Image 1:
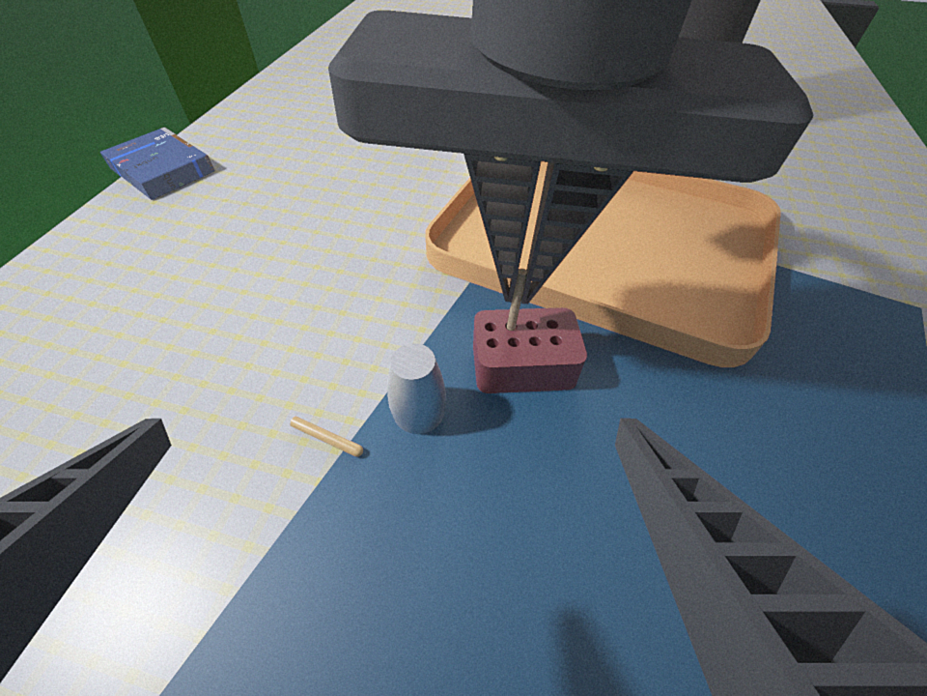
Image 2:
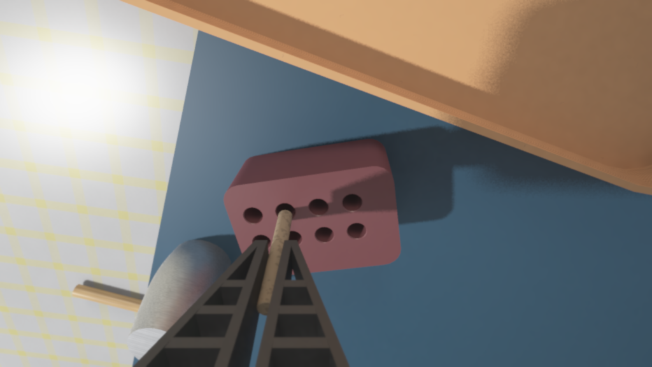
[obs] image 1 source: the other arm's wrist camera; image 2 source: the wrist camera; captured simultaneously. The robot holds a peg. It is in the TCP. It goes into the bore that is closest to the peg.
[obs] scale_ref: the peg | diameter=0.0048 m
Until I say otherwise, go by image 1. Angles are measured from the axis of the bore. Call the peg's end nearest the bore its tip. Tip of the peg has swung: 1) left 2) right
1
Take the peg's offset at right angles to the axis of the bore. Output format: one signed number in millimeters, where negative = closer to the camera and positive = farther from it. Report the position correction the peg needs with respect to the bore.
1.4
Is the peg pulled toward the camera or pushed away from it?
pulled
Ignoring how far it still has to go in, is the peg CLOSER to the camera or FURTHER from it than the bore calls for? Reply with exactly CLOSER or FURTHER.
CLOSER
